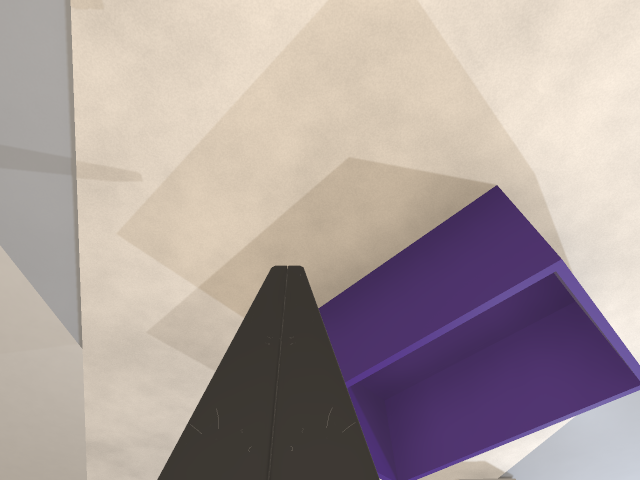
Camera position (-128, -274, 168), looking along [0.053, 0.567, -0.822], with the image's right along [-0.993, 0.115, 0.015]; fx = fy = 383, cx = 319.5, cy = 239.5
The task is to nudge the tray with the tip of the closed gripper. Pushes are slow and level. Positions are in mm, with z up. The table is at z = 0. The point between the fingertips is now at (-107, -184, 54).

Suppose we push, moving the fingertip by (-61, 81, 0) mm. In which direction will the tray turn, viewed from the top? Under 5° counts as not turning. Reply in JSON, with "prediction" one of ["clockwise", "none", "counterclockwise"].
{"prediction": "none"}
